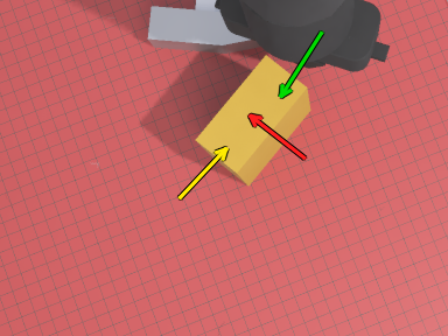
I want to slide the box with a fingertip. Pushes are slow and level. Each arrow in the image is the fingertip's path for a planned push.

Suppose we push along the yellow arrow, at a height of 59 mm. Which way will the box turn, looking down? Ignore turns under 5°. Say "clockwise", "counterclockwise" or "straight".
straight
